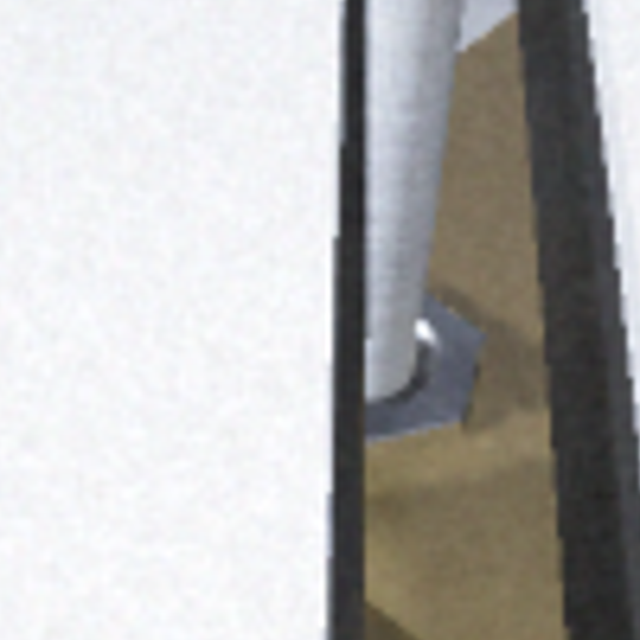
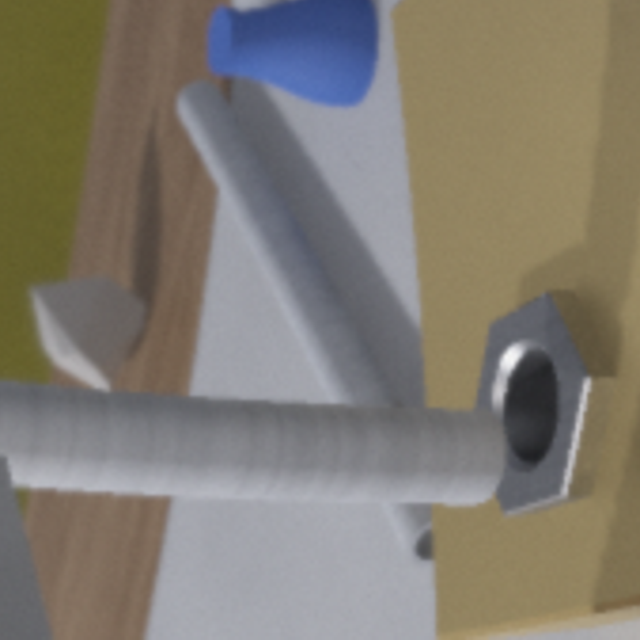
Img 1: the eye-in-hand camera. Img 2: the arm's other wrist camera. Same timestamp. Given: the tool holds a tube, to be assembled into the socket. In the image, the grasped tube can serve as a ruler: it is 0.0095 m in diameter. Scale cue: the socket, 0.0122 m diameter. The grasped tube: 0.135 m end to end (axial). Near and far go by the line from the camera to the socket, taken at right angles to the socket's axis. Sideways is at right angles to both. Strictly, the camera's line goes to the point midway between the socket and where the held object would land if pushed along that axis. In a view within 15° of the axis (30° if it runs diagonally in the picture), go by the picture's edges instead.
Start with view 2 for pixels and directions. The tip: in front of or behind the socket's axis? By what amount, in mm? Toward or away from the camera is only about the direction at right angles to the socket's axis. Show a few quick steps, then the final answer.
View 2: tip at (480, 456), socket at (524, 405)
View 1: tip at (369, 362), socket at (378, 357)
Let g be the gap along the axis, d the offset away from view 2's camera, and s the offset downward in view 2
s ≈ 5.0 mm
In view 2 it looks 4.4 mm out along the axis: 0.86 g + 0.52 d - 0.01 s = 4.4
In view 1 it looks -1.0 mm across the axis (right is positive): -0.59 d - 0.8 s = -1.0
Solving: g = 8.2 mm, d = -5.1 mm
Answer: in front, 5.1 mm

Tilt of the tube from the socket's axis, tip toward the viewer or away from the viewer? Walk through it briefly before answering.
If it were straight, the tube would be seen about 60° from end-on
It's seen about 58° from end-on
Its rear end leans 60 - 58 = 2° toward the viewer, so its tip points away from the viewer
Answer: away

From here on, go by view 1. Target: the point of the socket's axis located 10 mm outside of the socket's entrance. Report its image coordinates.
(378, 300)

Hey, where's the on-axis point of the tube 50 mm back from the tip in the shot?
(407, 9)

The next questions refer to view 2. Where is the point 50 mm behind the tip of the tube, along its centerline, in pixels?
(10, 433)

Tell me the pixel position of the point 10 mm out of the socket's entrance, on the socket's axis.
(443, 409)

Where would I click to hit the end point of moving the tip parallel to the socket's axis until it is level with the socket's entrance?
(548, 452)

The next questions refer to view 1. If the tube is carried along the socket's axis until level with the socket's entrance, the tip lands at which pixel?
(369, 408)
